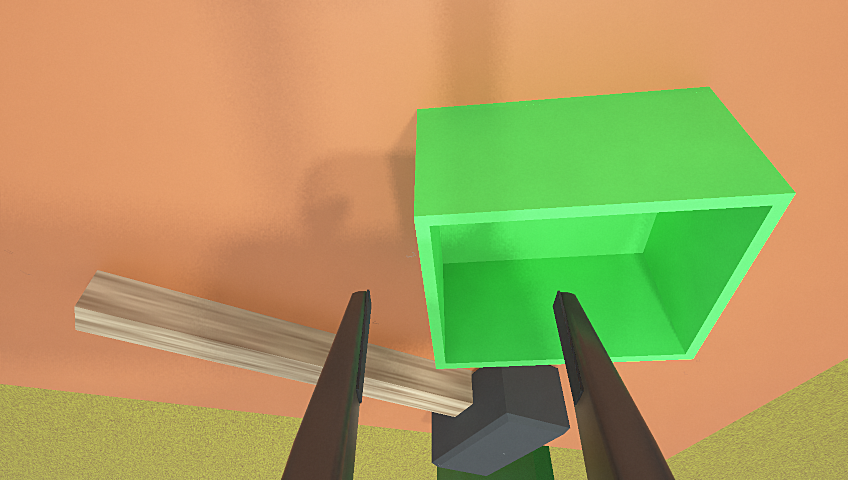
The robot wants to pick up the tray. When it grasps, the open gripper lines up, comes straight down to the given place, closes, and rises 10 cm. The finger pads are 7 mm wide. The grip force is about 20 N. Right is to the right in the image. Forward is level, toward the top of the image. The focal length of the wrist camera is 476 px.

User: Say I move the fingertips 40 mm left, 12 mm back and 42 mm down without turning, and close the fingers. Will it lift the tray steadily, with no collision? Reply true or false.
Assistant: false
